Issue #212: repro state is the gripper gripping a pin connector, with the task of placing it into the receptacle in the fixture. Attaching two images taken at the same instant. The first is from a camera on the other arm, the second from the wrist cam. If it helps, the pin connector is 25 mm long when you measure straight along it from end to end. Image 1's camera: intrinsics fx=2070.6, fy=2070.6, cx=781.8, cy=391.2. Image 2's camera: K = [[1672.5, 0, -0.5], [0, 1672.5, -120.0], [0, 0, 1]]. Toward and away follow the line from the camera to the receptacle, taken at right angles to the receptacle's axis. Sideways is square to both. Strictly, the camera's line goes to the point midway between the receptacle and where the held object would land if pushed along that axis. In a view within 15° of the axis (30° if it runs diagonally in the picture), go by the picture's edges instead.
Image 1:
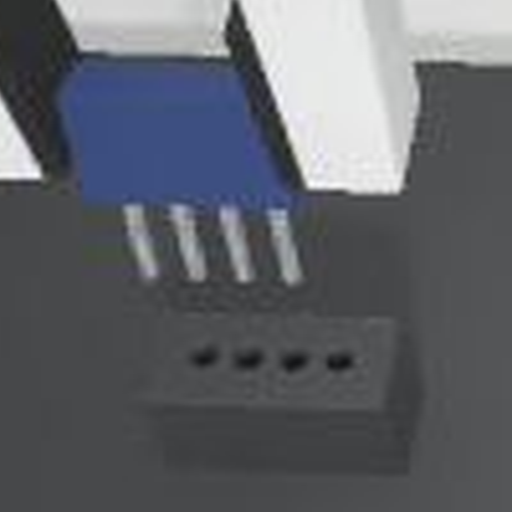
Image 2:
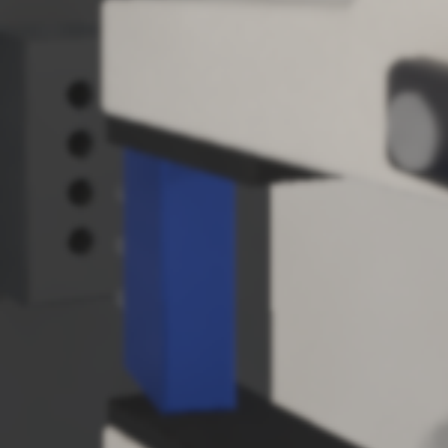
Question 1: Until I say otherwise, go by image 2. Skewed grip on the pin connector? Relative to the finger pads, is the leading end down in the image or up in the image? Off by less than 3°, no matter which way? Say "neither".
neither
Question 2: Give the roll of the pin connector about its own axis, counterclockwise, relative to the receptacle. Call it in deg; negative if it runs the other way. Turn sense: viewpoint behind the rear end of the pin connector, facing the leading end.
-0.2
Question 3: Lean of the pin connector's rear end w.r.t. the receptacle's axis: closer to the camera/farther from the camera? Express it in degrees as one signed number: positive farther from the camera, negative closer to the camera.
-10.9
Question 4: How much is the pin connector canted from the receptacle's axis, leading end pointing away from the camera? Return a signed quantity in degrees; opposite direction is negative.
10.9
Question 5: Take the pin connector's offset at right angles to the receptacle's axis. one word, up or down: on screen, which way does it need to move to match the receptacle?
up
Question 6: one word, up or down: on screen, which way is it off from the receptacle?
down
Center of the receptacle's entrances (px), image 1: (270, 357)
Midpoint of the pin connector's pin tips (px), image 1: (221, 274)
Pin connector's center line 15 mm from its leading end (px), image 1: (191, 161)
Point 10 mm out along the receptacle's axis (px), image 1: (249, 303)
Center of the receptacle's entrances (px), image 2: (80, 169)
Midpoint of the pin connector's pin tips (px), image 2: (125, 218)
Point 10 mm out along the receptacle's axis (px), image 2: (122, 185)
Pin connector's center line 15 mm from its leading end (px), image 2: (167, 254)
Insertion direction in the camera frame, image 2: [-0.37, 0.00, 0.93]
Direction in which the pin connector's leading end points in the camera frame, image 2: [-0.17, -0.01, 0.99]
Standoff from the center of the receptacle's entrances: 13.3 mm
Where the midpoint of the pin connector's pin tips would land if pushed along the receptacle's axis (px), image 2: (69, 193)
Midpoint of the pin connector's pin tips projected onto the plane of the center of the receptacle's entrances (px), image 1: (251, 347)
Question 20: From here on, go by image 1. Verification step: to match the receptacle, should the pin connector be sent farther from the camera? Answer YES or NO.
NO
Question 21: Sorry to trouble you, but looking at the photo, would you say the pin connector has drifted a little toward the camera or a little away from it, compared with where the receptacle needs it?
away
